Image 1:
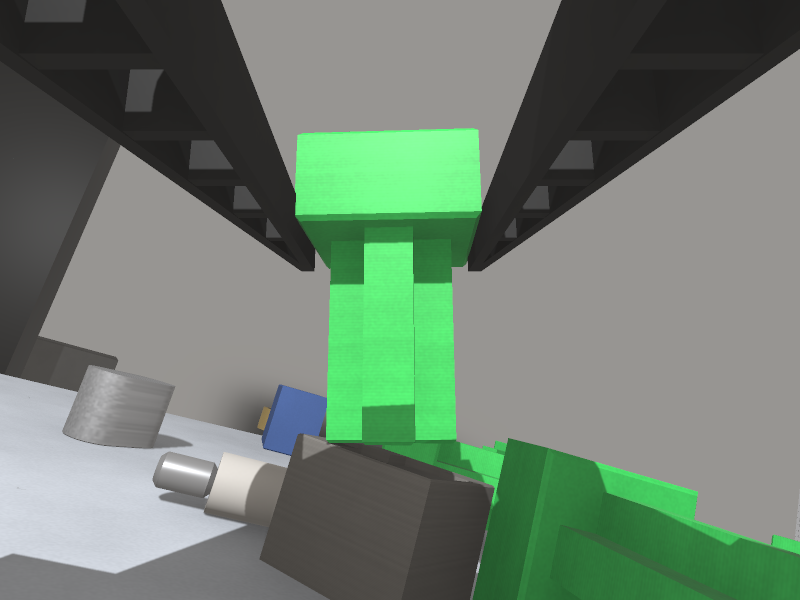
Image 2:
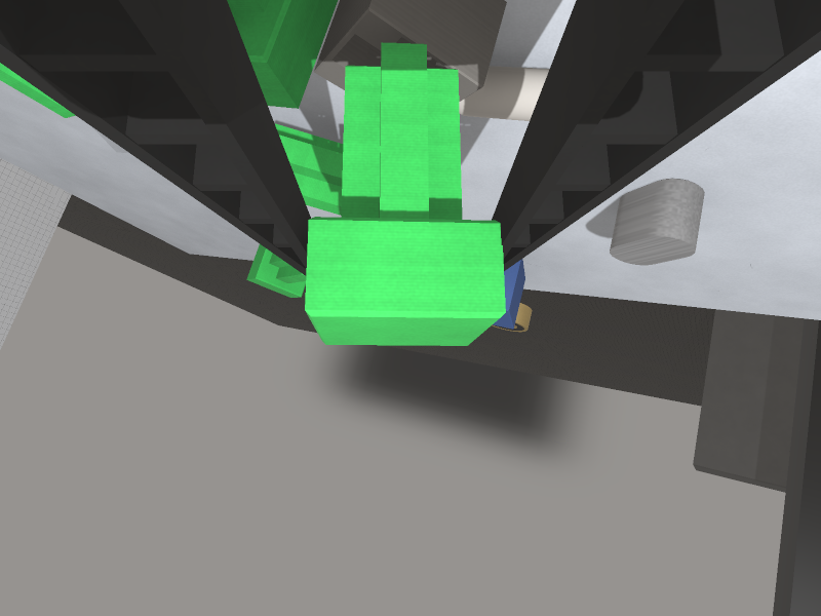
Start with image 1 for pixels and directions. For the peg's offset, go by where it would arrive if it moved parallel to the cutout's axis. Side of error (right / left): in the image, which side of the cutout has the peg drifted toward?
Left
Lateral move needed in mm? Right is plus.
2.7 mm
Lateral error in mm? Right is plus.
-2.7 mm
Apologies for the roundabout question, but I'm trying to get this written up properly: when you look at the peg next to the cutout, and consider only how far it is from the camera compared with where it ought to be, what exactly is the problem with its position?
It's too close to the camera
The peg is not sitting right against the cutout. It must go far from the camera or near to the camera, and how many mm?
Far from the camera, by 6.6 mm.
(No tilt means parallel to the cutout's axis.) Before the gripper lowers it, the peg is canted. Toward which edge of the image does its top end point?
Left
